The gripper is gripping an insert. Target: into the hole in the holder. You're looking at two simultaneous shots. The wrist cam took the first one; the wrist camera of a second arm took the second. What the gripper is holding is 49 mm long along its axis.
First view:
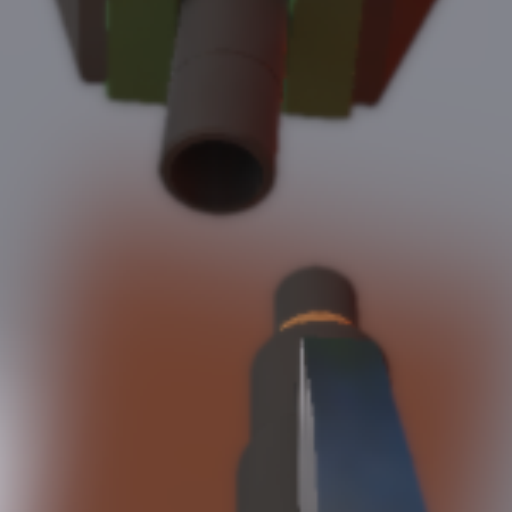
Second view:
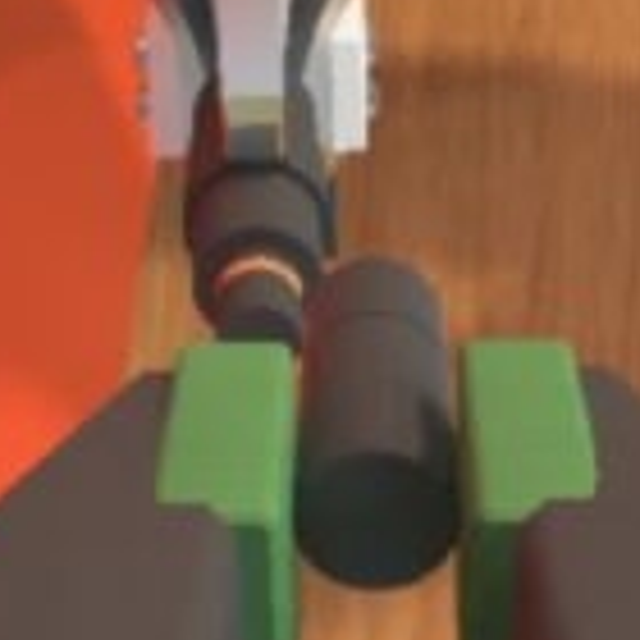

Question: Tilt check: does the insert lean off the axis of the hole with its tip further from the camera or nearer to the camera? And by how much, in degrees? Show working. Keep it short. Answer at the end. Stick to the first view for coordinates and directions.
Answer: If it were straight, the insert would be seen about 46° from end-on
It's seen about 40° from end-on
Its tail end leans 46 - 40 = 6° nearer to the camera, so its tip points further from the camera
Final answer: Further, 6°
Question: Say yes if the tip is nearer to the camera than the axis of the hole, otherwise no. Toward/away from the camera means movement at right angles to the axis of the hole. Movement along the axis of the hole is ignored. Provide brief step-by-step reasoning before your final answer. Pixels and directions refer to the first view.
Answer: The first view: tip at [315, 297], hole at [216, 175]
The second view: tip at [259, 343], hole at [373, 319]
Let g be the gap along the axis, d the offset away from the first view's camera, and s the offset to the right in the first view
s ≈ 9.6 mm
In the first view it looks 9.8 mm out along the axis: 0.67 g + 0.74 d - 0.03 s = 9.8
In the second view it looks -1.9 mm out along the axis: 0.39 g - 0.92 d + 0.01 s = -1.9
Solving: g = 8.6 mm, d = 5.8 mm
Final answer: No
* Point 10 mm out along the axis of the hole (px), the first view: [208, 253]
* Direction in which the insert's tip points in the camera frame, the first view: [0.00, -0.50, 0.87]
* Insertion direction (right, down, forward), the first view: [0.06, -0.59, 0.80]
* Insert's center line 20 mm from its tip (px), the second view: [256, 234]
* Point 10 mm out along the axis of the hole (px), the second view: [373, 272]
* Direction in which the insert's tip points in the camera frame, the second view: [0.06, 0.58, -0.81]
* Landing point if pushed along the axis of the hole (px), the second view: [254, 386]
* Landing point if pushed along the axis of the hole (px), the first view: [317, 230]
